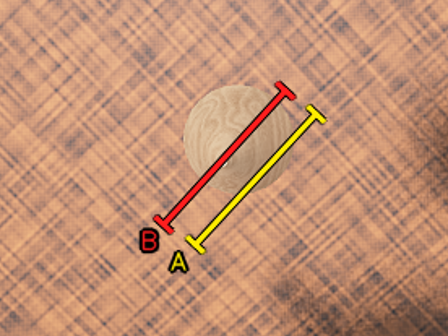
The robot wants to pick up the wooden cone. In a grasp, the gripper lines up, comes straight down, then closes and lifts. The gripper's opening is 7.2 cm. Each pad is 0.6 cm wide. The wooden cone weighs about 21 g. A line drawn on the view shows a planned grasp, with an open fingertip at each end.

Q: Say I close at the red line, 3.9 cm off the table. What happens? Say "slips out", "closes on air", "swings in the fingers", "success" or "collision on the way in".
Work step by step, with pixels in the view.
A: Open fingertips: (163, 224) and (285, 90)
Way in: clear.
The fingers overlap it by 1.1 cm from their tips.
Width at the pads: 1.3 cm
Once gripped, the pads press on it about 25° from head-on.
Weight: about 21 g
Center of mass: (235, 145), 0.0 cm horizontally from the middle of where it's gripped
The pads can hold that.
Answer: success
